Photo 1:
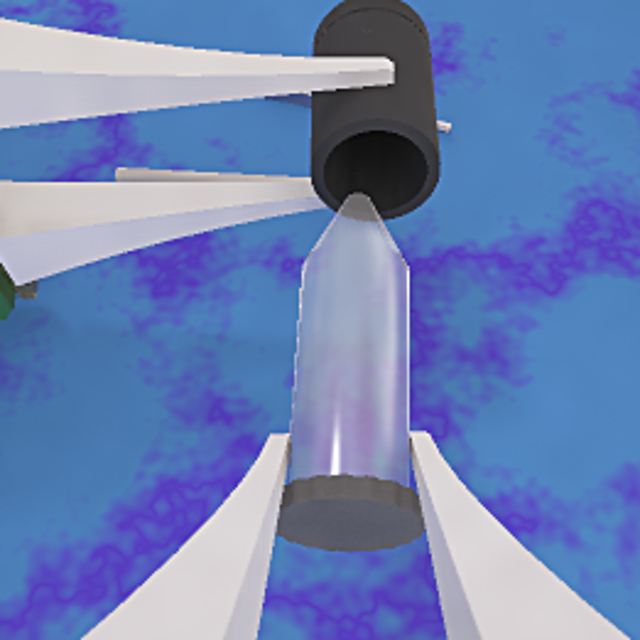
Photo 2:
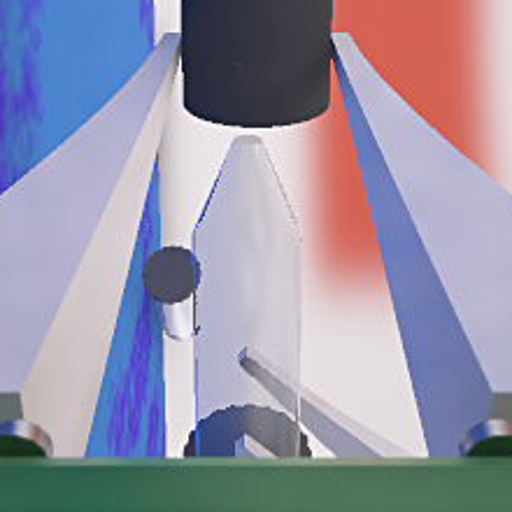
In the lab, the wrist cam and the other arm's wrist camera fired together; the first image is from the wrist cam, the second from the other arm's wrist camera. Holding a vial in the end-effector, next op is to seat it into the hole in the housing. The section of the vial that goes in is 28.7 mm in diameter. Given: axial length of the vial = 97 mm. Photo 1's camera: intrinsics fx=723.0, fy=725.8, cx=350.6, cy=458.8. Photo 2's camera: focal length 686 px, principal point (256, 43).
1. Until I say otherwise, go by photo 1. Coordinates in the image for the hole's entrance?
(375, 174)

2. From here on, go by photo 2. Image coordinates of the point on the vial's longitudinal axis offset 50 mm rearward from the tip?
(247, 317)

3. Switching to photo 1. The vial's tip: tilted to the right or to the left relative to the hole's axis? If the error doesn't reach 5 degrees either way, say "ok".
ok

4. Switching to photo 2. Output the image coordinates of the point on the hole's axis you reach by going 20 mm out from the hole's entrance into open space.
(256, 173)

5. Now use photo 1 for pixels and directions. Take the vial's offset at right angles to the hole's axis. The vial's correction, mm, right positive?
5 mm

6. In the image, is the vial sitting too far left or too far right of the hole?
Left

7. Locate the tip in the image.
(358, 202)

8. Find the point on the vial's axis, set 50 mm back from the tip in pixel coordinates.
(352, 352)

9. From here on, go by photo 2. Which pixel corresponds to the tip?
(247, 139)

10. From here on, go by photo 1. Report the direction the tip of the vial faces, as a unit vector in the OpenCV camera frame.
[0.03, -0.91, 0.42]

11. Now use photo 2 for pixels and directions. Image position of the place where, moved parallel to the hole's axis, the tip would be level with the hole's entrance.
(247, 107)

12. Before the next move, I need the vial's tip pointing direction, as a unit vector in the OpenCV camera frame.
[0.00, -0.98, -0.21]

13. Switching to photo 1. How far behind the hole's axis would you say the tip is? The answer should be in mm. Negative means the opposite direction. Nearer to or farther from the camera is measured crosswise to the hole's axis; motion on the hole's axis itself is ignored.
2

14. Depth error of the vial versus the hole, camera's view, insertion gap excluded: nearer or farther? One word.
farther

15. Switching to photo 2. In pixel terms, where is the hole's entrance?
(256, 100)

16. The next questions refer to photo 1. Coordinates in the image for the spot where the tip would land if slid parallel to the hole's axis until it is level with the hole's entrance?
(357, 180)

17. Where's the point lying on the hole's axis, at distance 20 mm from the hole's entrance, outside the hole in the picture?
(377, 228)

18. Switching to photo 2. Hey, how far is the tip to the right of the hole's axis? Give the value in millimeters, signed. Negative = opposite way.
-2

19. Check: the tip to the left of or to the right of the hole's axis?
left

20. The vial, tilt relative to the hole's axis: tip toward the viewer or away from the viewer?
away
